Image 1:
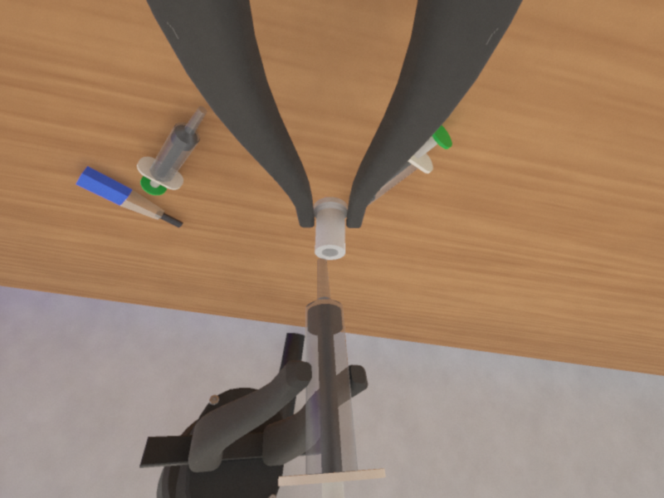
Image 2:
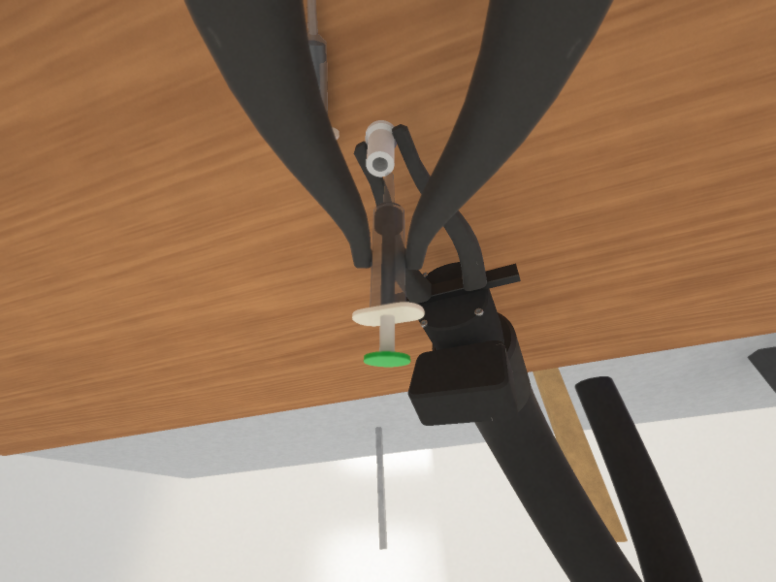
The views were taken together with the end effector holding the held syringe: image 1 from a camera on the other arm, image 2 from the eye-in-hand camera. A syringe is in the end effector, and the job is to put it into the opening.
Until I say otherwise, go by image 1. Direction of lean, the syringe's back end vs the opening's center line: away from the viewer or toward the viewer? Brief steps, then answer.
If it were straight, the syringe would be seen about 63° from end-on
It's seen about 54° from end-on
Its back end leans 63 - 54 = 9° toward the viewer, so its tip points away from the viewer
Answer: toward
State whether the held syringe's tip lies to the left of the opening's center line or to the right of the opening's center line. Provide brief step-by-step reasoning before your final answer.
Tip at (322, 260), opening at (330, 252)
Gap along the axis ≈ 5.2 mm
Pushed straight in, it lands at (322, 248)
Its miss has a component of 7.7 px to the left
Scale that way ≈ 2.57 px/mm
Offset = 7.7 / 2.57 = 3.0 mm
Answer: left
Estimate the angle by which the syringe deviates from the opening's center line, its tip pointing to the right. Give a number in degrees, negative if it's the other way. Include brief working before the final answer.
Tip at (322, 260)
50 mm back along its center line: (329, 414)
If it were straight, that would be at (317, 417)
The difference has a component of 11.8 px to the right
At about 3.66 px/mm, that's 11.8 / 3.66 = 3.2 mm
Its back end leans asin(3.2 / 50) = 4° that way, so its tip points to the left
Answer: -4
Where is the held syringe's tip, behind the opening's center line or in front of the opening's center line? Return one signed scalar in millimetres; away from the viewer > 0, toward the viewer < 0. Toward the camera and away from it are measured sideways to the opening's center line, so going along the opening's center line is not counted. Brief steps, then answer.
Image 1: tip at (322, 260), opening at (330, 252)
Image 2: tip at (389, 175), opening at (380, 164)
Let g be the gap along the axis, d the offset away from image 1's camera, and s the offset to the right in image 1
s ≈ -3.0 mm
In image 1 it looks 3.1 mm out along the axis: 0.87 g + 0.48 d + 0.01 s = 3.1
In image 2 it looks 3.9 mm out along the axis: 0.55 g - 0.73 d + 0.4 s = 3.9
Solving: g = 5.3 mm, d = -3.0 mm
Answer: -3.0
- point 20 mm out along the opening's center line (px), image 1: (329, 301)
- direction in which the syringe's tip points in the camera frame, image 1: [-0.06, -0.78, 0.62]
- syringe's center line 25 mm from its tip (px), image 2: (388, 224)
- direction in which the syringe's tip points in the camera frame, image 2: [0.01, -0.90, 0.43]
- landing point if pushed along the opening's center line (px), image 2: (389, 167)
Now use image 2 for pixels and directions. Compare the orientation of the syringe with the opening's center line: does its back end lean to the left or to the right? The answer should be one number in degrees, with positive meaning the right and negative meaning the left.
1
